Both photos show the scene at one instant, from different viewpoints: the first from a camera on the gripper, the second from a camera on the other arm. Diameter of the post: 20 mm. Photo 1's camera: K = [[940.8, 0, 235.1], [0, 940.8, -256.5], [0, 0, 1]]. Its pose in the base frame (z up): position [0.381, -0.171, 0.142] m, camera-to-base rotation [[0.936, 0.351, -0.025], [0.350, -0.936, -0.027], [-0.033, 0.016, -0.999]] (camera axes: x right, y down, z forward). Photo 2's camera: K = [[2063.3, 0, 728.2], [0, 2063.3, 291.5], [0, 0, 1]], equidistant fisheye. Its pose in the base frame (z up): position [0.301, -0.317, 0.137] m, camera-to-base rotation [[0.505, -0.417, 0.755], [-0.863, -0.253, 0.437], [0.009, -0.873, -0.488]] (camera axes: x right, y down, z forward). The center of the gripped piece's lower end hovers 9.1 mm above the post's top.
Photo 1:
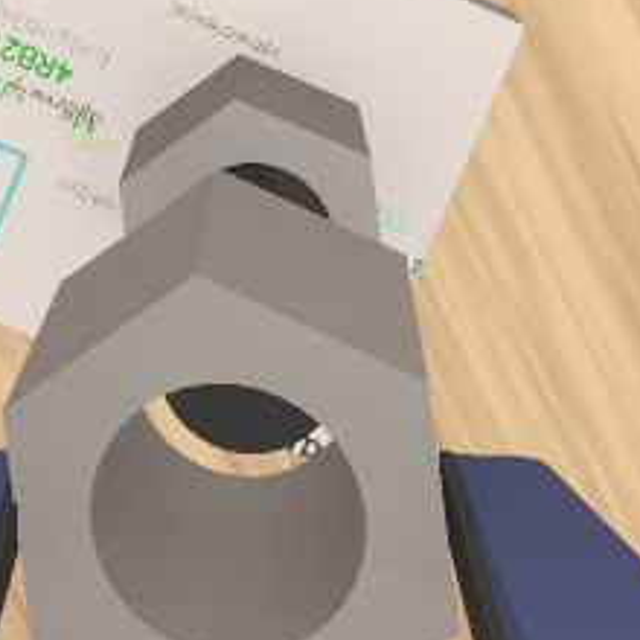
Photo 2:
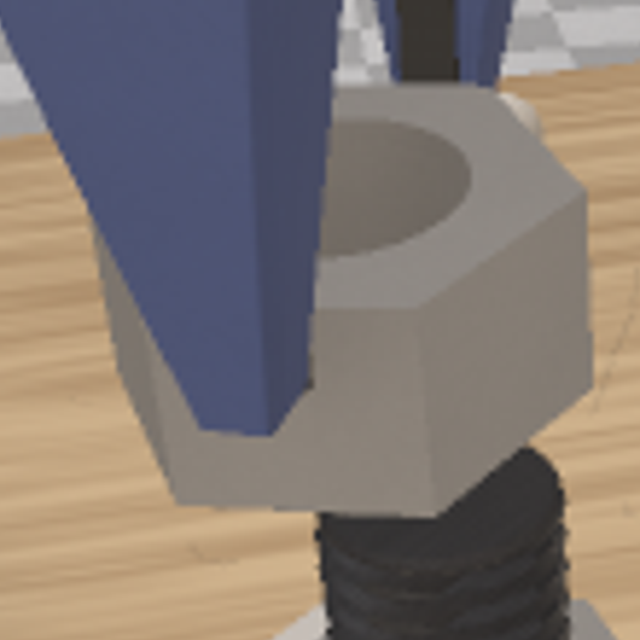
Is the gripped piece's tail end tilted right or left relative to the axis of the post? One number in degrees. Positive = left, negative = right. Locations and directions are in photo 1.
2.8

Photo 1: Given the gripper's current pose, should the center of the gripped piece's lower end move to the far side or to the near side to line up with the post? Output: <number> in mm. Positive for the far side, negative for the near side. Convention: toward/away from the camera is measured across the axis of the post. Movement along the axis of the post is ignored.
6.1

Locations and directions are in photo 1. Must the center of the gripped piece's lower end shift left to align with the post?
No

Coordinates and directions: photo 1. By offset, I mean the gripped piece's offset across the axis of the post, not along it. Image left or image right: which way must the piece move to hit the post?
Image right

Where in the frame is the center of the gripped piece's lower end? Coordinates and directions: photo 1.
(243, 365)

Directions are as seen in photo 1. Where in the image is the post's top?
(250, 365)

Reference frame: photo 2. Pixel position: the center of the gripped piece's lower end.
(350, 383)

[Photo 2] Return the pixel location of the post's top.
(437, 488)

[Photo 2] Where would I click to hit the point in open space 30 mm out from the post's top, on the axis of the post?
(411, 132)

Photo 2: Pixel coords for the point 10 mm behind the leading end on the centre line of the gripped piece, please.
(336, 269)

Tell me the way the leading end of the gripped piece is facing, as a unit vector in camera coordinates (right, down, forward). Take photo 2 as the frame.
[0.00, 0.85, 0.53]

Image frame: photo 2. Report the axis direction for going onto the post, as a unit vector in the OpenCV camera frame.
[-0.01, 0.87, 0.49]

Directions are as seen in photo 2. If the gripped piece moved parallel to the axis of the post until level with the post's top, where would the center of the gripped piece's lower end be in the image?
(360, 482)

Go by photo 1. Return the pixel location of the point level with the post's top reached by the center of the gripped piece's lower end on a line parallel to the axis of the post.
(245, 305)
